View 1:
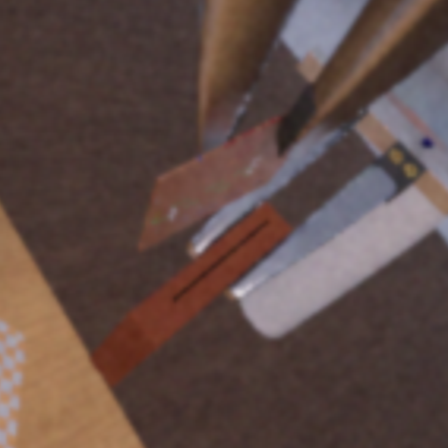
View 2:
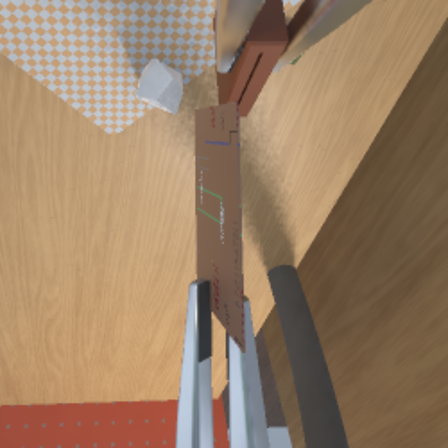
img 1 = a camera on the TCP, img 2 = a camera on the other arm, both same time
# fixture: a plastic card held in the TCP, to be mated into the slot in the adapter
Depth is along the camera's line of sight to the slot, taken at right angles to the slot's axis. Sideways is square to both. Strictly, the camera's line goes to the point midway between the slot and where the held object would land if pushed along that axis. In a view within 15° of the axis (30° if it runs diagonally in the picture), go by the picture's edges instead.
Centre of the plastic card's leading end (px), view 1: (204,216)
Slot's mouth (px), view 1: (223,258)
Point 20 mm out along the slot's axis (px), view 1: (246,236)
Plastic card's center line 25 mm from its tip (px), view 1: (215,197)
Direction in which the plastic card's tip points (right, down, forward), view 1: [-0.02, 0.29, 0.96]
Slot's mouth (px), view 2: (247,84)
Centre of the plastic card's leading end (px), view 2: (212,106)
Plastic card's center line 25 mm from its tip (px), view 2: (214,165)
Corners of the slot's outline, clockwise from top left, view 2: (259,54), (262,54), (238,107), (235,107)
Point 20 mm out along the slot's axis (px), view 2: (251,127)
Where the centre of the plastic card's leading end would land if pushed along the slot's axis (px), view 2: (211,85)
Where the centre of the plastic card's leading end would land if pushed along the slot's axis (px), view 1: (194,227)

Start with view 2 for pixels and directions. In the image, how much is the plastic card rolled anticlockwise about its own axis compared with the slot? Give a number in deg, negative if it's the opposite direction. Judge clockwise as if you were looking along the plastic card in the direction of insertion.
-12

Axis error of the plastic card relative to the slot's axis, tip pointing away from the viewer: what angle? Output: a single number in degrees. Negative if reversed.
-18

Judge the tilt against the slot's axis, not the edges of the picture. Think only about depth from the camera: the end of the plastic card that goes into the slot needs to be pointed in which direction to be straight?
Away from the camera

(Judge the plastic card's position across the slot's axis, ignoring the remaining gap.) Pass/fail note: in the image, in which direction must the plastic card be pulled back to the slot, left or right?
Right

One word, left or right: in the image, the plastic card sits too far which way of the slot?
left

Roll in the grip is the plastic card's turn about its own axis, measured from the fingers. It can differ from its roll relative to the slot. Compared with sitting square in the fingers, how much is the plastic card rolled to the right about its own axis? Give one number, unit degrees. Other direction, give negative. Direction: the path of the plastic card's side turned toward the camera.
-28

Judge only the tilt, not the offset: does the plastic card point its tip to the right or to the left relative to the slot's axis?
Right

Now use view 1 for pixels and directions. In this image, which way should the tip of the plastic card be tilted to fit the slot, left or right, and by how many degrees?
Left, 2 degrees

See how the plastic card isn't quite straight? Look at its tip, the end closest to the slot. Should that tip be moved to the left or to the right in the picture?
Left
